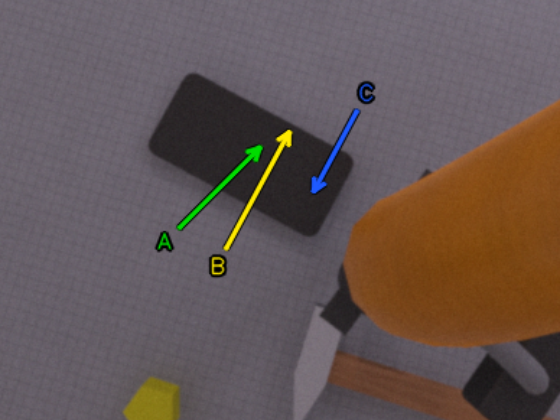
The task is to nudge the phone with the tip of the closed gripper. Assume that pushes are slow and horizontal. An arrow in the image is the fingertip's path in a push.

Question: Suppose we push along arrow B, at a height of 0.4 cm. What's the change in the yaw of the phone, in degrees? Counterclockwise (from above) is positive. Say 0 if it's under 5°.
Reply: 41
